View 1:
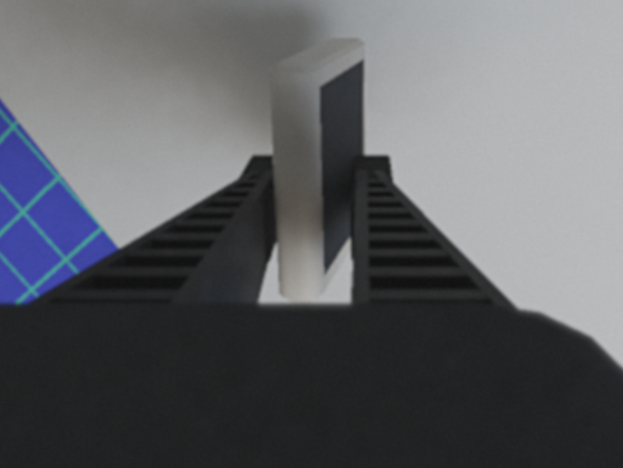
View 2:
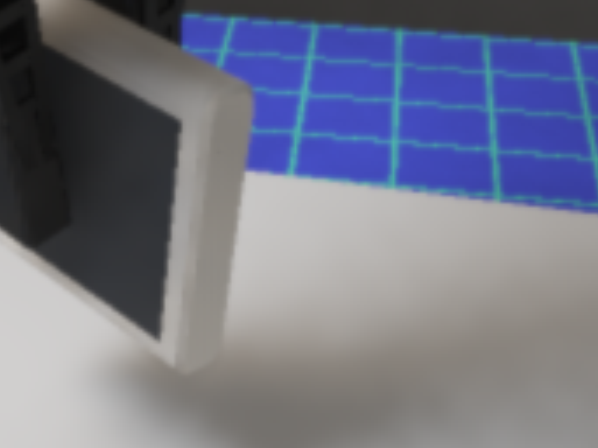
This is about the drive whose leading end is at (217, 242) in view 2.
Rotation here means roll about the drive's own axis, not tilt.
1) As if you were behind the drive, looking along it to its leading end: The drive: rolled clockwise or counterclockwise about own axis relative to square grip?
counterclockwise
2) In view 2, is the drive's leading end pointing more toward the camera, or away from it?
toward
